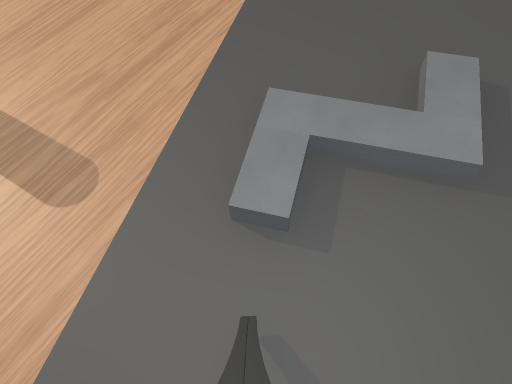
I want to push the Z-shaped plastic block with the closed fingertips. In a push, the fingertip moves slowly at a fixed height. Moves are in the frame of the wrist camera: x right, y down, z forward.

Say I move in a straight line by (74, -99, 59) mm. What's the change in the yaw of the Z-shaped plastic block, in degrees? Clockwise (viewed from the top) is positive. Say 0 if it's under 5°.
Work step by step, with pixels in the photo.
The push goes from (248, 319) to (384, 106).
In the photo, it goes mostly up.
The center of mass is at (364, 132).
The push's line passes through the center of mass.
Pushing up, through the center of mass, slides it with almost no turn.
Answer: 0

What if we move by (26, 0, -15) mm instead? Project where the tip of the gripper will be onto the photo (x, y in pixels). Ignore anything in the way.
(318, 332)

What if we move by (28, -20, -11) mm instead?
(321, 276)
